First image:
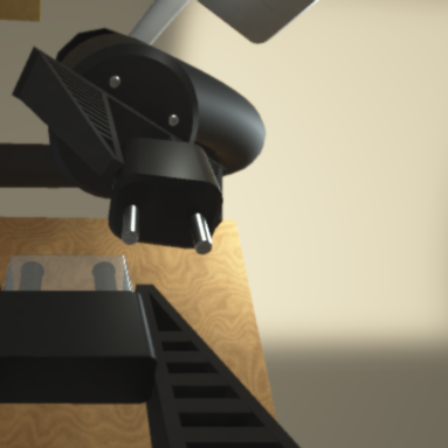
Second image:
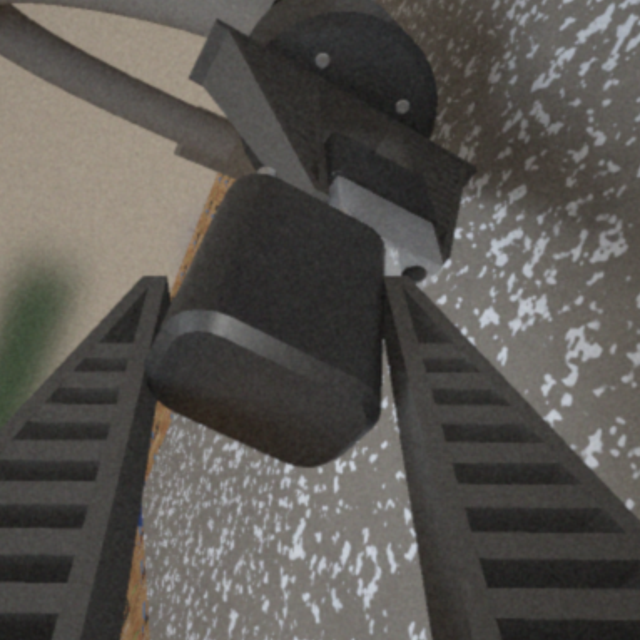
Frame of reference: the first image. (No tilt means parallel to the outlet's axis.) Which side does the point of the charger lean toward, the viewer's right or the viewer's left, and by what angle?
The viewer's left, 8°
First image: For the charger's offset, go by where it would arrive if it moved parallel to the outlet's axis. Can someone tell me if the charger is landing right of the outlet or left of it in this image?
It's landing right of it.
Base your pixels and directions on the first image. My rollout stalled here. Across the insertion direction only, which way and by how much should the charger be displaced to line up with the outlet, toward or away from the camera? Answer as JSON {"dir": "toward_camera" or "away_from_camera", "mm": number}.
{"dir": "away_from_camera", "mm": 1.7}
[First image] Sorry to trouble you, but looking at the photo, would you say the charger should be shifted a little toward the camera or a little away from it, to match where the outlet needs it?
away
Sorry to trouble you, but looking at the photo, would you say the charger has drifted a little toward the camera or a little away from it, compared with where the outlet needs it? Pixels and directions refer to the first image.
toward
